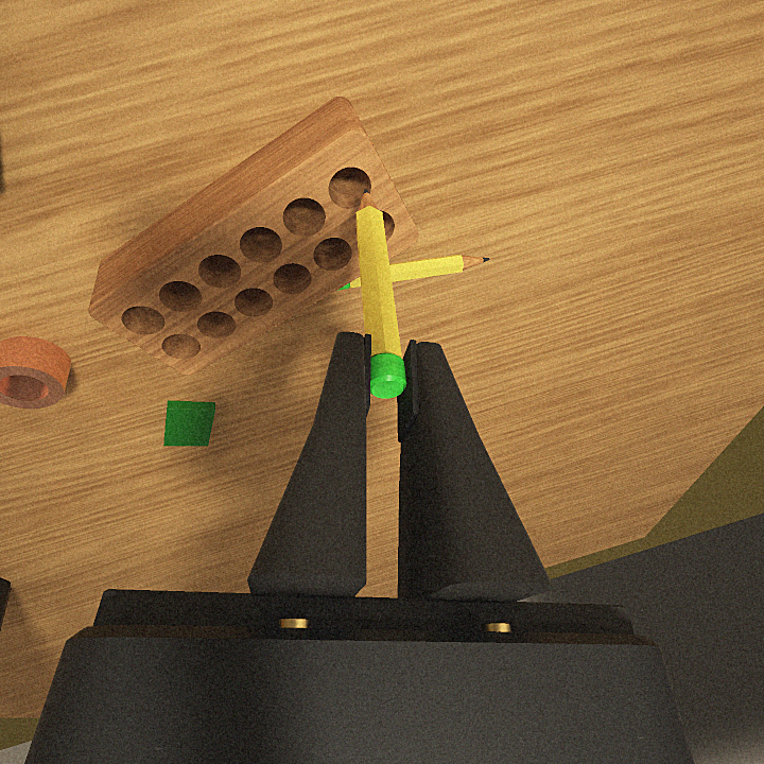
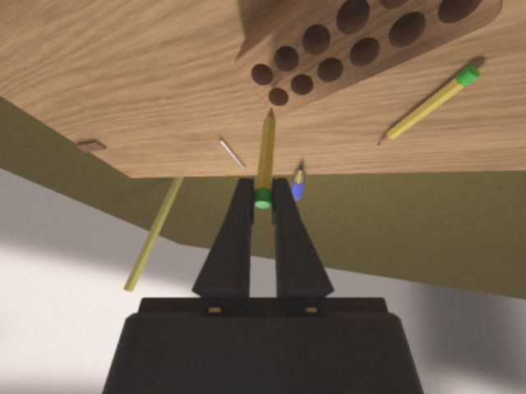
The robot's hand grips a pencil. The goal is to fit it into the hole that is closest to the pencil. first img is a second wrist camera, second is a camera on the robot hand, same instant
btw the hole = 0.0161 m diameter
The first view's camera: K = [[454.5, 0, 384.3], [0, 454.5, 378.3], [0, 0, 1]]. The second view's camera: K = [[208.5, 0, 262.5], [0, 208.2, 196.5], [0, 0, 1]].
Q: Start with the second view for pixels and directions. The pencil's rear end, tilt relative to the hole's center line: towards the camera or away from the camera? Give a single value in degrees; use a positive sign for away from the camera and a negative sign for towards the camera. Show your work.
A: If it were straight, the pencil would be seen about 42° from end-on
It's seen about 35° from end-on
Its rear end leans 42 - 35 = 7° towards the camera, so its leading end points away from the camera
Answer: -7
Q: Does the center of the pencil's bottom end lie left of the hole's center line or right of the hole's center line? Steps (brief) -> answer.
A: Leading end at (271, 107), hole at (278, 97)
Gap along the axis ≈ 7.8 mm
Pushed straight in, it lands at (273, 100)
Its miss has a component of 3.8 px left
Scale that way ≈ 1.3 px/mm
Offset = 3.8 / 1.3 = 2.9 mm
Answer: left
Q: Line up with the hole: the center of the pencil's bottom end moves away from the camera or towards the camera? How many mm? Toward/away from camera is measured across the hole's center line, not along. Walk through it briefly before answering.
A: The second view: leading end at (271, 107), hole at (278, 97)
The first view: leading end at (365, 189), hole at (350, 188)
Let g be the gap along the axis, d the offset away from the second view's camera, and s the offset to the right in the second view
s ≈ -2.9 mm
In the second view it looks 8.4 mm out along the axis: 0.64 g + 0.77 d + 0.01 s = 8.4
In the first view it looks 2.4 mm out along the axis: 0.49 g - 0.68 d - 0.54 s = 2.4
Solving: g = 7.8 mm, d = 4.4 mm
Answer: towards, 4.4 mm
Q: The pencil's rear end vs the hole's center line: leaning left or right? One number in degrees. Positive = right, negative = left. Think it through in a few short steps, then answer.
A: Leading end at (271, 107)
50 mm back along its center line: (266, 156)
If it were straight, that would be at (256, 160)
The difference has a component of 8.7 px right
At about 1.53 px/mm, that's 8.7 / 1.53 = 5.7 mm
Its rear end leans asin(5.7 / 50) = 7° that way, so its leading end points left
Answer: +7
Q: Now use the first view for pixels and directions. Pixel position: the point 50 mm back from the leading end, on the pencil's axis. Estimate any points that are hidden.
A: (376, 288)
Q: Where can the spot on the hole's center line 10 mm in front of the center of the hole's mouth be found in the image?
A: (355, 202)
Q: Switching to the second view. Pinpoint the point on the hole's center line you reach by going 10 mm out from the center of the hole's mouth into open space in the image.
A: (275, 106)
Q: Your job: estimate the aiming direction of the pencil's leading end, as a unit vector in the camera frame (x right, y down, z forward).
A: [0.08, -0.85, 0.52]
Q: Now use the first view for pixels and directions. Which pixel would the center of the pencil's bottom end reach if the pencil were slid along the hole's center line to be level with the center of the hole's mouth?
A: (361, 179)
